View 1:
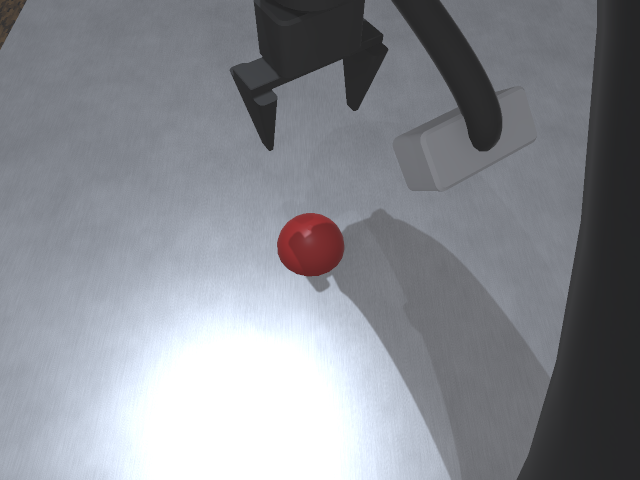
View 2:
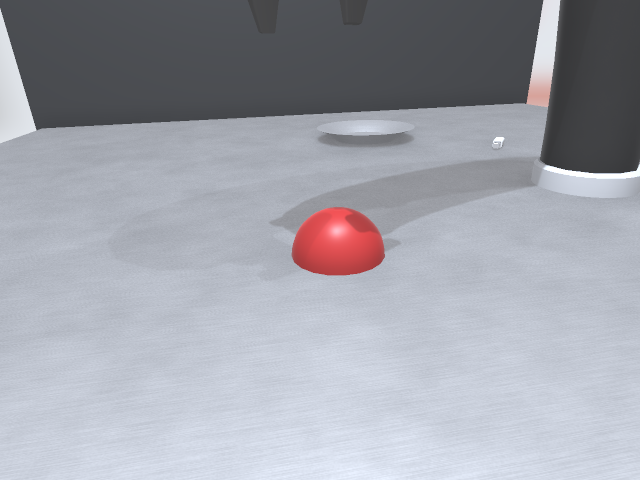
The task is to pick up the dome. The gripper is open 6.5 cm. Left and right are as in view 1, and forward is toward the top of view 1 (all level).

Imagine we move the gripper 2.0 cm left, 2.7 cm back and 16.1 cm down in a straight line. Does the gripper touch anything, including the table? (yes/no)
yes
